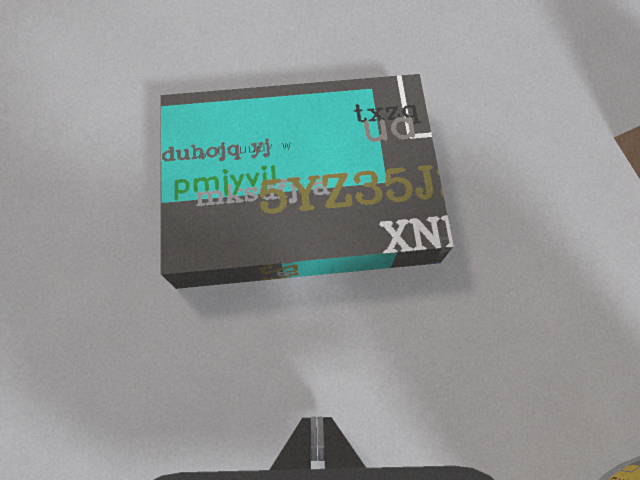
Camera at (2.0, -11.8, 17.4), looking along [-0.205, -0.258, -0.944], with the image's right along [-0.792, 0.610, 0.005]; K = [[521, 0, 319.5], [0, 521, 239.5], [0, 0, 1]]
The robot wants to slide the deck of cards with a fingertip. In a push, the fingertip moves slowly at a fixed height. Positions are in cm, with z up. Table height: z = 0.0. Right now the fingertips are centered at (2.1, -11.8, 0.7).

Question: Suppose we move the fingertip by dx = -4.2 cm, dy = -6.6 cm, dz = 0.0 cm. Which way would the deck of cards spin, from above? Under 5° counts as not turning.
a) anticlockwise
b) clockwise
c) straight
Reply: c

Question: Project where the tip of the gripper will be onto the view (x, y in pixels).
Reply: (298, 187)

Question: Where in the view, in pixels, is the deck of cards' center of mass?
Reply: (300, 179)

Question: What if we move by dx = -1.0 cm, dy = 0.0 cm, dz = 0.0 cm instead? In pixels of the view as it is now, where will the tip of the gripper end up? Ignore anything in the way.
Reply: (342, 402)

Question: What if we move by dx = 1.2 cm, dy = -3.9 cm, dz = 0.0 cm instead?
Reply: (212, 345)

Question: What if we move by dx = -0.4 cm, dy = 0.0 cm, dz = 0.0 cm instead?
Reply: (327, 413)
